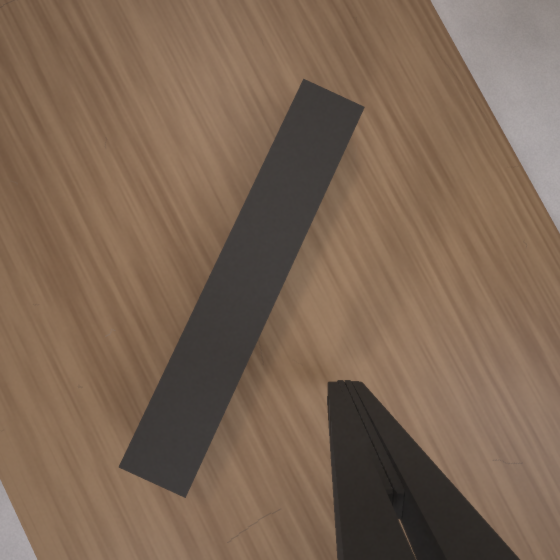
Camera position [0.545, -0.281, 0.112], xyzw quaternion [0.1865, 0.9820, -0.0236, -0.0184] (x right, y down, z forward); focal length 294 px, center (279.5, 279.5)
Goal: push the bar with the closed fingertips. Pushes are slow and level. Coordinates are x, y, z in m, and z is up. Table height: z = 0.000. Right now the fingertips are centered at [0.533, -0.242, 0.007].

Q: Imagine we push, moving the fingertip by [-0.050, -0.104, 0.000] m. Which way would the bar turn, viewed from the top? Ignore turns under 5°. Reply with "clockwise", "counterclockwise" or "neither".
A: neither

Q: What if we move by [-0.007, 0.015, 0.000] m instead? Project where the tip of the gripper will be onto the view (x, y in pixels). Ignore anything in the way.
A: [377, 420]
